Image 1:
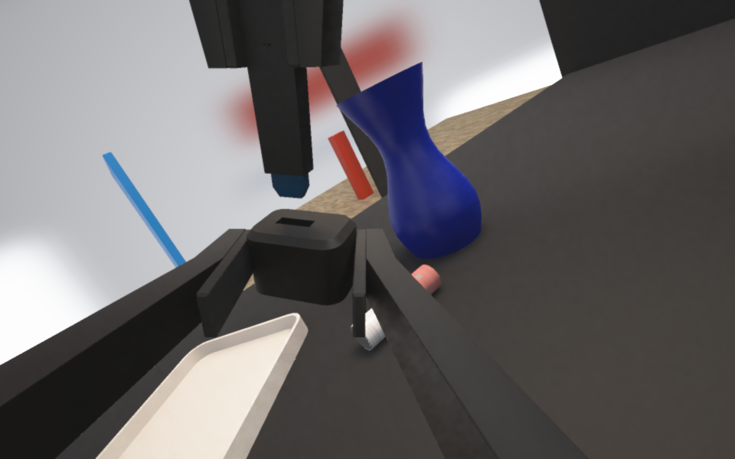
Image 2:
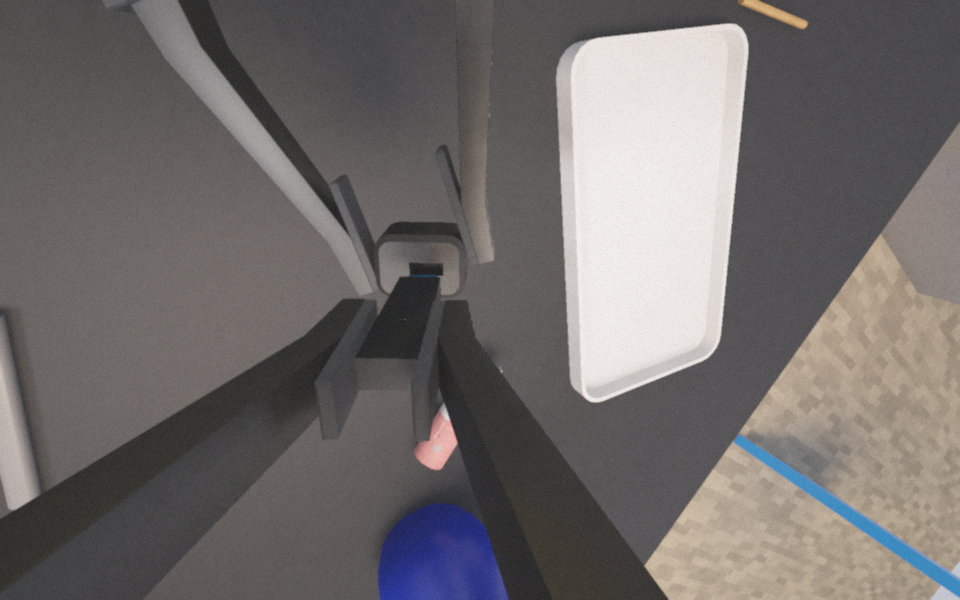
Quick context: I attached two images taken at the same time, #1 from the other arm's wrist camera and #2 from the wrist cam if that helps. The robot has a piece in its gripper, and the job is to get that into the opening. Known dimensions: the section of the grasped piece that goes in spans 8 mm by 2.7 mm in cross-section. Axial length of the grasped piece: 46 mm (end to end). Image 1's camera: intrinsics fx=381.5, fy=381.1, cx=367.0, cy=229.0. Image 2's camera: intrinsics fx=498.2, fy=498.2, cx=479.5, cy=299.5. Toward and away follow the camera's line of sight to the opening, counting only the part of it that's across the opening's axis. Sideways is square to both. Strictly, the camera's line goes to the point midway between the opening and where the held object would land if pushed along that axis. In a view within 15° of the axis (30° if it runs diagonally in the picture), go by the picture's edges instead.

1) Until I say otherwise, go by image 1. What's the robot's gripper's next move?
It's lined up and straight, so push it straight in.
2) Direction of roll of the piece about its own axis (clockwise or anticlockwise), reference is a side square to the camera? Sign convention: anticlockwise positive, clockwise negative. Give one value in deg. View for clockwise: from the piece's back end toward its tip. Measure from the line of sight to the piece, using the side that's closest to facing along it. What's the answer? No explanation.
-29
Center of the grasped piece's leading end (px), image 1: (292,196)
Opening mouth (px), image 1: (295,222)
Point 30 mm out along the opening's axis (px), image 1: (280,87)
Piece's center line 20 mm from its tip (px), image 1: (281,105)
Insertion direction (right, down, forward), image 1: [0.02, 0.90, 0.44]
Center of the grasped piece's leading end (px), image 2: (423,278)
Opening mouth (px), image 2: (426,269)
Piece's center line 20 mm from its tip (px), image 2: (412,311)
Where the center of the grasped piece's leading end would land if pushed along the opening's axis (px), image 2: (426,270)
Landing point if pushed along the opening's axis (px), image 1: (295,221)
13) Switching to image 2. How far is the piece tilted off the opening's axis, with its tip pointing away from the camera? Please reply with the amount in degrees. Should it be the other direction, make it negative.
0
